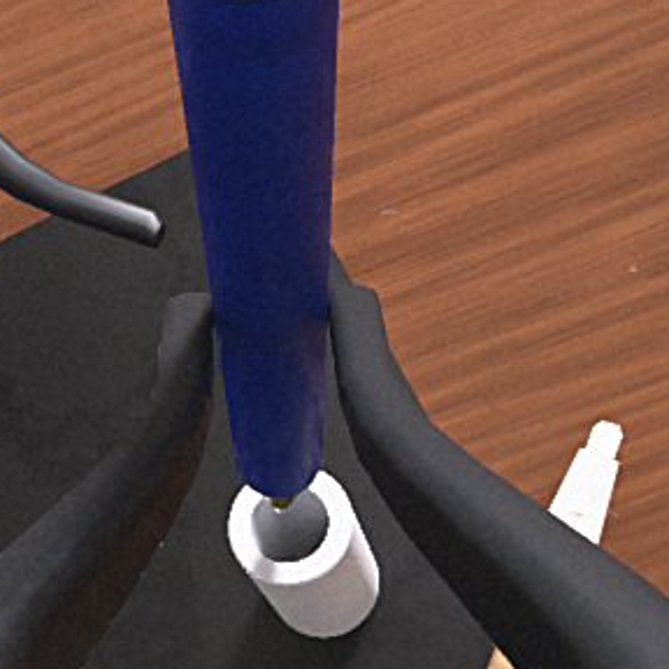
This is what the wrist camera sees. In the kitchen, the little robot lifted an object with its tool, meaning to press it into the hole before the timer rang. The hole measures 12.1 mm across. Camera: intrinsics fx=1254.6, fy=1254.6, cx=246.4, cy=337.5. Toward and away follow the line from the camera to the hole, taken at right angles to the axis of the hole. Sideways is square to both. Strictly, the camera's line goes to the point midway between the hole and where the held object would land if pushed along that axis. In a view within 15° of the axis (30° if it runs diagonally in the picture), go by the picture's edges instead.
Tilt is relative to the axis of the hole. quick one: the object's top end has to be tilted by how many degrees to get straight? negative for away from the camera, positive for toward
-6°
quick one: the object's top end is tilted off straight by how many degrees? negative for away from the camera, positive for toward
+6°
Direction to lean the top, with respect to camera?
Away from the camera.
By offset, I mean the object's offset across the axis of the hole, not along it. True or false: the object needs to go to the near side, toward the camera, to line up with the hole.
True
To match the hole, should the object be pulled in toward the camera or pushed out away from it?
Pulled in
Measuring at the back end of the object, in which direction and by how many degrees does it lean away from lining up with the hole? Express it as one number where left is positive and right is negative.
-8°
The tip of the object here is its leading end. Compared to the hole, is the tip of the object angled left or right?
Left.
